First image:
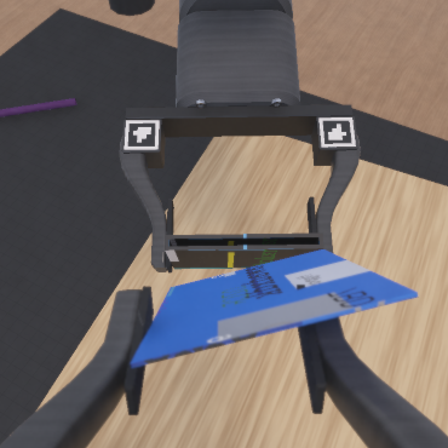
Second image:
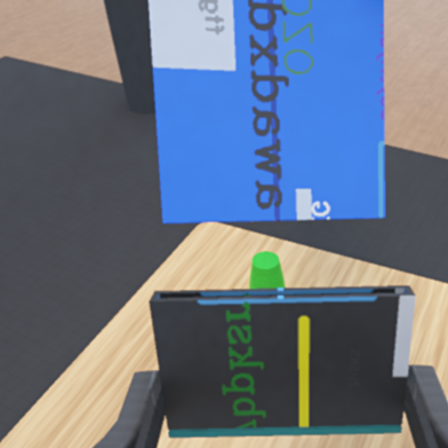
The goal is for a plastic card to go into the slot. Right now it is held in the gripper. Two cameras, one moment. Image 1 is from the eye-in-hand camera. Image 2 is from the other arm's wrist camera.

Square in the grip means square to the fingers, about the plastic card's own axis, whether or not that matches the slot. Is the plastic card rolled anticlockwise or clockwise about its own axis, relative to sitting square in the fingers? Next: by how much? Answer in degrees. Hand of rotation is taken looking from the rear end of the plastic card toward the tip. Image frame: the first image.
Anticlockwise, 13 degrees
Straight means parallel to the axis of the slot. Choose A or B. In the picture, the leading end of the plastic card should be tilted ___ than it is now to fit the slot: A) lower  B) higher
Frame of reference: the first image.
A
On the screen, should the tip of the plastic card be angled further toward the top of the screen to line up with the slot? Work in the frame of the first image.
No
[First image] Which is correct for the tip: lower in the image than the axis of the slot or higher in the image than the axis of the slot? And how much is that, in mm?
Lower, 13 mm
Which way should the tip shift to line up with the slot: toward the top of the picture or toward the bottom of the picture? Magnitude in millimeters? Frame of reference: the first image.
Up, 13 mm
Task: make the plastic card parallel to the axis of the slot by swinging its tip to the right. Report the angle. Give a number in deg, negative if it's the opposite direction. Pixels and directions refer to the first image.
1
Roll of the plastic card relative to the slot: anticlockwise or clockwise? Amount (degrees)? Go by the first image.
Anticlockwise, 13 degrees
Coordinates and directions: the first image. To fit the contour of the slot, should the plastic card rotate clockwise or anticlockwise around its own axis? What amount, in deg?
Clockwise, 13 degrees
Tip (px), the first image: (247,269)
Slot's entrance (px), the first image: (244,241)
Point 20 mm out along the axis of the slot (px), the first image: (246,227)
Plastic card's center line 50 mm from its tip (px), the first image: (258,295)
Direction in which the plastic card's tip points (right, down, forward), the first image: [0.00, -0.06, 1.00]
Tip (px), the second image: (279,220)
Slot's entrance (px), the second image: (281,293)
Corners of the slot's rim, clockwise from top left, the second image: (159,293), (404,287), (407,292), (157,298)
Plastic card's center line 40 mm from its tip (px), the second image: (273,42)
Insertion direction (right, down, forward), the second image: [0.02, 0.90, 0.43]
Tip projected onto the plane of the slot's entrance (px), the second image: (280,272)
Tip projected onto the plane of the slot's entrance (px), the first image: (245,275)
